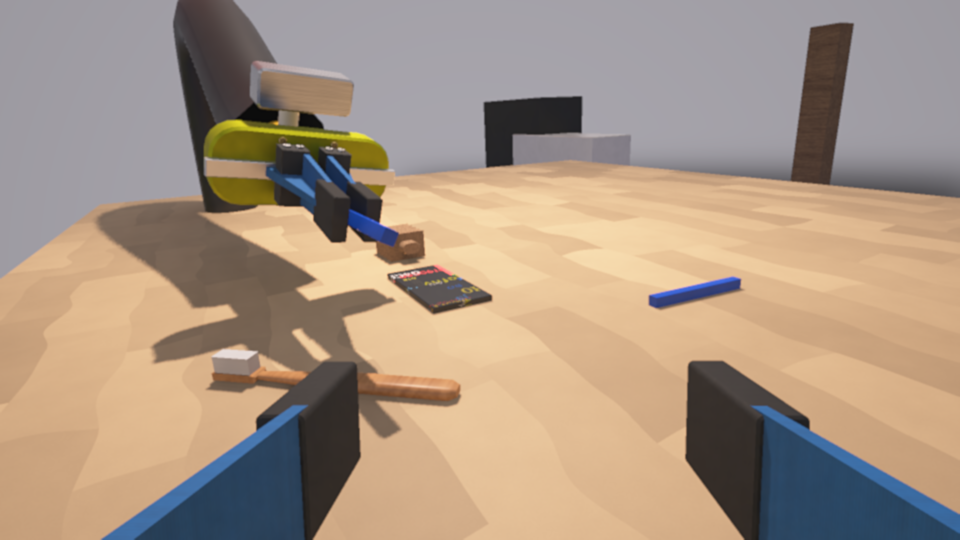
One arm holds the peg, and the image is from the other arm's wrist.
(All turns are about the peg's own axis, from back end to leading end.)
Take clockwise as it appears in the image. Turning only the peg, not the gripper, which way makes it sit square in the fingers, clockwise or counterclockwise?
counterclockwise

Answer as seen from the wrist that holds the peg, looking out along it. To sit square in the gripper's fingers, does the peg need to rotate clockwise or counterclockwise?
clockwise

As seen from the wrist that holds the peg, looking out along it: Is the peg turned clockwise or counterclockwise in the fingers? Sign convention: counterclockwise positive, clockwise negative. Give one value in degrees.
20
